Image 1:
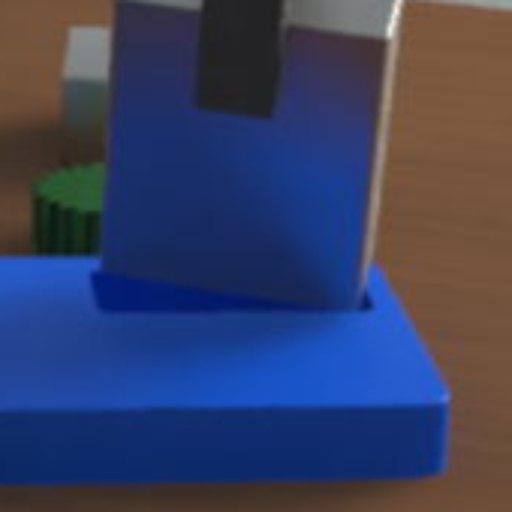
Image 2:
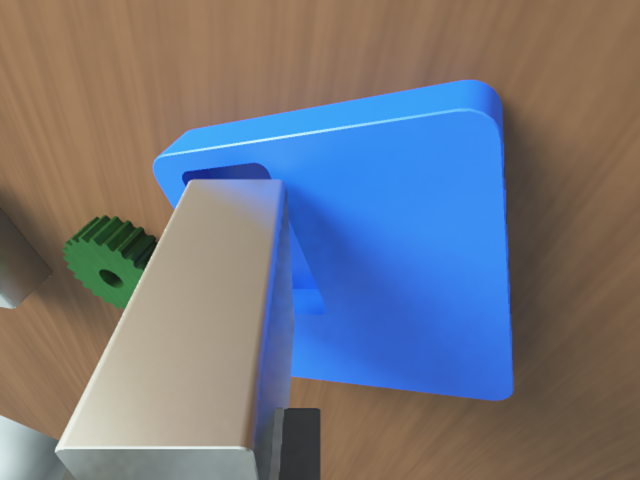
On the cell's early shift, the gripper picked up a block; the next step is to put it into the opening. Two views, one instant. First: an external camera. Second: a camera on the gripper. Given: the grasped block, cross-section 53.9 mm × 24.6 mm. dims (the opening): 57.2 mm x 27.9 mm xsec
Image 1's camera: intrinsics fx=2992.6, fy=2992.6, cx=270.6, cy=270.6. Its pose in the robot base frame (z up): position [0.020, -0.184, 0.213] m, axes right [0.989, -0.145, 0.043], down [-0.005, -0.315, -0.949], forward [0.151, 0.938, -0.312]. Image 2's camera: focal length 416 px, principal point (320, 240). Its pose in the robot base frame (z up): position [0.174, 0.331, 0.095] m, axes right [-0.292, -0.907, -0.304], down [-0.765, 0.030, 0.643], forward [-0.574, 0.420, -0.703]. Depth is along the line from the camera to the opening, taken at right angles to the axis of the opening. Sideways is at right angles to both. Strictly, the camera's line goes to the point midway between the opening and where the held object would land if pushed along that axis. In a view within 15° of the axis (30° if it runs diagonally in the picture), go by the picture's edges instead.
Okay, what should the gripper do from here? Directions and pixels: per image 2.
Tilt the block's rear end 13° to the left and 13° further from the camera, pivoting on its leading end. Turn it 17° anticlockwise, as seen from its rear end. Then push it straight in.

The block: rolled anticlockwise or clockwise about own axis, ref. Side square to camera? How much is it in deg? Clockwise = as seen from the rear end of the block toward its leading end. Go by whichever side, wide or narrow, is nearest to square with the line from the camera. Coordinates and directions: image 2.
anticlockwise, 15°
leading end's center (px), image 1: (237, 258)
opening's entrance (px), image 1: (229, 290)
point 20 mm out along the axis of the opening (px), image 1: (233, 198)
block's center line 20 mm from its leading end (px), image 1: (244, 179)
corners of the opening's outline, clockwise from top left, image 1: (86, 269), (354, 268), (377, 311), (98, 313)
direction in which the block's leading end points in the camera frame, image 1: [-0.07, 0.80, 0.59]
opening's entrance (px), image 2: (259, 249)
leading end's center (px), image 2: (248, 262)
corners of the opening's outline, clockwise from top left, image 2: (177, 172), (264, 161), (329, 315), (256, 311)
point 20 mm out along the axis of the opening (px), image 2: (229, 299)
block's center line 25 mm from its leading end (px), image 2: (233, 330)
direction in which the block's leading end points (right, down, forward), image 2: [0.00, -0.61, 0.79]
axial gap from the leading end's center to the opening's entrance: 6.9 mm
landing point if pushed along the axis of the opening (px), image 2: (258, 246)
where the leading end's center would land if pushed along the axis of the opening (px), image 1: (236, 290)
